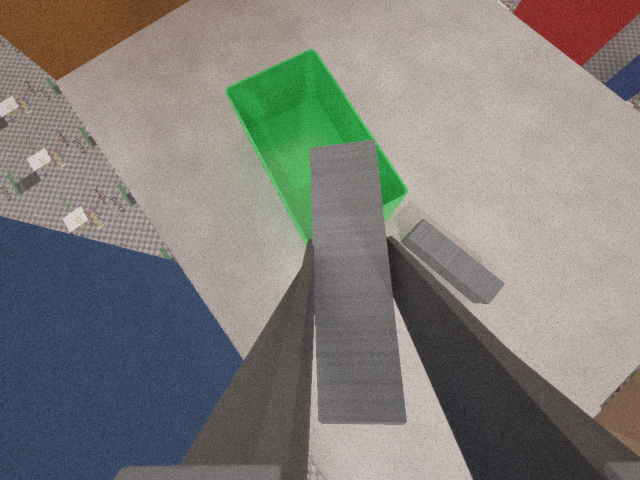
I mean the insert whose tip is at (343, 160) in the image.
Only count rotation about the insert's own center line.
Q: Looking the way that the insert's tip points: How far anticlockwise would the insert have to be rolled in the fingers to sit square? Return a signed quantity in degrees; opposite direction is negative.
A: -7
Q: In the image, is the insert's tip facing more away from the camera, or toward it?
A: away
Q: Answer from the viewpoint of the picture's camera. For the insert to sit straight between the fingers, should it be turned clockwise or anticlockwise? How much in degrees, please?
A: clockwise, 7°
